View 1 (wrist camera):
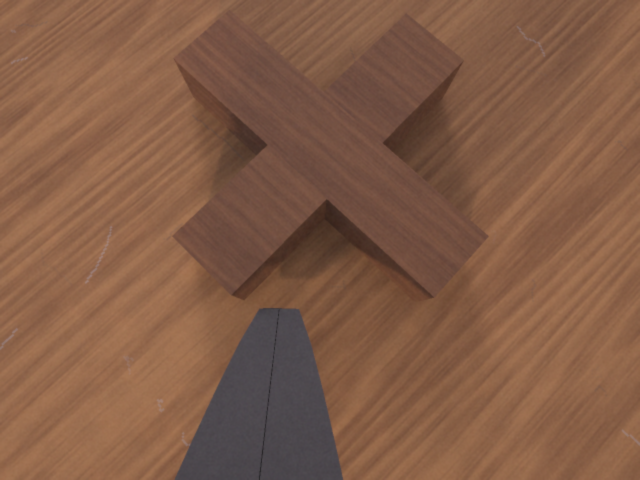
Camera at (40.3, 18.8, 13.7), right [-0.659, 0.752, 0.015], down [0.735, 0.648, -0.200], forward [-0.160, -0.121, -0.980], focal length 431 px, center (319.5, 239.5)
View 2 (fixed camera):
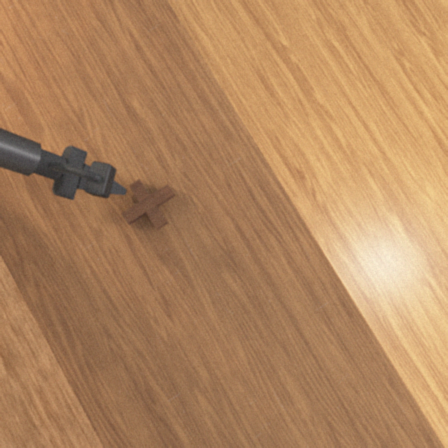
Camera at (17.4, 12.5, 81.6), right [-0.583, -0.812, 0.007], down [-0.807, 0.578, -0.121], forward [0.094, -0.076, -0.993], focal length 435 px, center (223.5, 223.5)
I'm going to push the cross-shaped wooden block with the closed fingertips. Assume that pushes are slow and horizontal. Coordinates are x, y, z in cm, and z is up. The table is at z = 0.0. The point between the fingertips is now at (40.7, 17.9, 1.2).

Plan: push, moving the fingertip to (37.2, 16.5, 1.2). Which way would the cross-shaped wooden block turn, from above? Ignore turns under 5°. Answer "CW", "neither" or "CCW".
neither
